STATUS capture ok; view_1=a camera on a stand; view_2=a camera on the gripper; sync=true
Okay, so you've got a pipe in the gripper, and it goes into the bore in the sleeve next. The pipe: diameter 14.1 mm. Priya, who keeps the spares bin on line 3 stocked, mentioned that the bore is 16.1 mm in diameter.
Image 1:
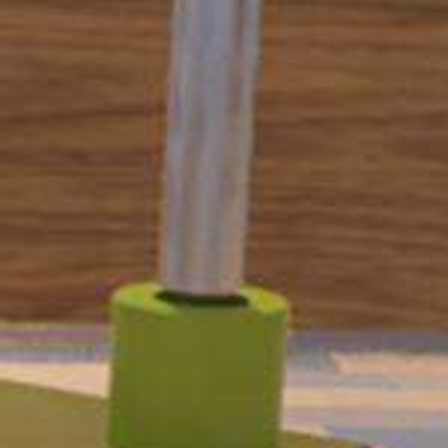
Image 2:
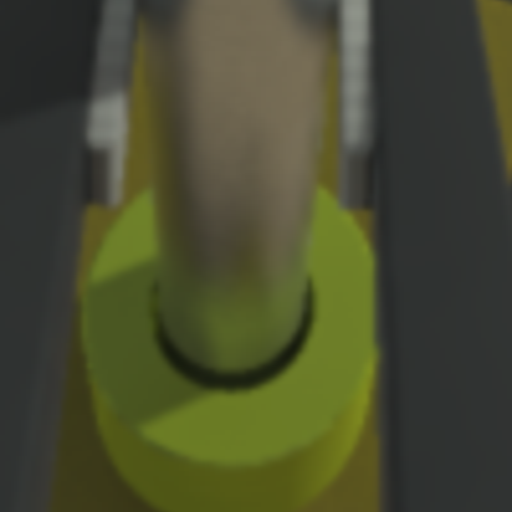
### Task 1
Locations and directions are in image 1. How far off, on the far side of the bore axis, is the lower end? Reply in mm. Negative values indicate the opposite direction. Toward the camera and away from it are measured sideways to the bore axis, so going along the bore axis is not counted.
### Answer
0.0
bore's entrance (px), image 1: x=201, y=298
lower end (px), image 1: x=199, y=286
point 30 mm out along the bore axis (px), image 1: x=212, y=114
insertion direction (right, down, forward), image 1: [-0.05, 0.96, 0.28]
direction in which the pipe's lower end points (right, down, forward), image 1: [-0.06, 0.96, 0.28]
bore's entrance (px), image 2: x=232, y=305
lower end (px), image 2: x=232, y=294
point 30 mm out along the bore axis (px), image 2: x=232, y=196
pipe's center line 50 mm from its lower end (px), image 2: x=236, y=93
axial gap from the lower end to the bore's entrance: 2.0 mm
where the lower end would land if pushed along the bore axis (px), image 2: x=232, y=301
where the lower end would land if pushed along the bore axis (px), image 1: x=199, y=298
